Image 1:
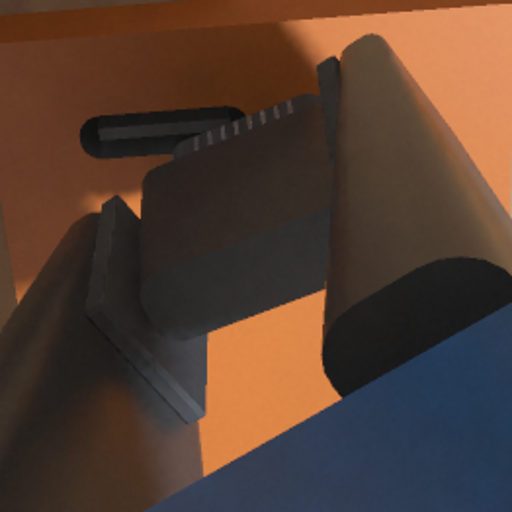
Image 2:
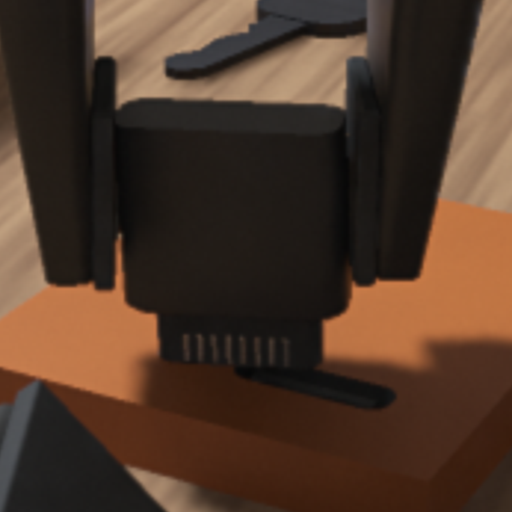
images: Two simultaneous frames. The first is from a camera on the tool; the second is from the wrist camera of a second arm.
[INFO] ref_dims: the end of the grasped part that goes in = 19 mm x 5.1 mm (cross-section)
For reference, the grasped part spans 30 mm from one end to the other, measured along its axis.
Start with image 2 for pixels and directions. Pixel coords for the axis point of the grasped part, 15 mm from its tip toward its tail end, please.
[235, 238]
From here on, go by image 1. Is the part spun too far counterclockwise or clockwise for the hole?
Counterclockwise
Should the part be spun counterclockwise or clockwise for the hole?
Clockwise
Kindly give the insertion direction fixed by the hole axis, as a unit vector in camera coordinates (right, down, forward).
[-0.04, -0.44, 0.90]
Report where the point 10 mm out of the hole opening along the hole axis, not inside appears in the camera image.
[164, 176]
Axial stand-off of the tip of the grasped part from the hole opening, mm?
0.5 mm
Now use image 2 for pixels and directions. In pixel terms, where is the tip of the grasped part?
[241, 355]
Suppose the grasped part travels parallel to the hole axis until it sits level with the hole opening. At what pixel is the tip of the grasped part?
[241, 359]
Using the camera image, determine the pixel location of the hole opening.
[314, 382]
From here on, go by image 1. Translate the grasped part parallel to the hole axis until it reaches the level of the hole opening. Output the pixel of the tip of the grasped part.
[250, 133]
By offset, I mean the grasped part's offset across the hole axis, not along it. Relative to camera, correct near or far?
Near
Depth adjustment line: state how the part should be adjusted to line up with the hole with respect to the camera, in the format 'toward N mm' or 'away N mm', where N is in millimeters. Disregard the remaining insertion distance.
toward 0.6 mm
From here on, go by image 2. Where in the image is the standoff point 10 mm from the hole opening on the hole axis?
[313, 302]
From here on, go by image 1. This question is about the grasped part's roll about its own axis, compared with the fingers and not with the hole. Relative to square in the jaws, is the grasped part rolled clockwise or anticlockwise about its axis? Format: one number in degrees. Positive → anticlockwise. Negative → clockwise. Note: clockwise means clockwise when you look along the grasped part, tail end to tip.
-14
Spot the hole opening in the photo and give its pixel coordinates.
[164, 132]
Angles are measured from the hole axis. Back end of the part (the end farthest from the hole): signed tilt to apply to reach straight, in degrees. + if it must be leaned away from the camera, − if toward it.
2°
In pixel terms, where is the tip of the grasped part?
[250, 135]
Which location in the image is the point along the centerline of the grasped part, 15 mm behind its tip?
[258, 197]
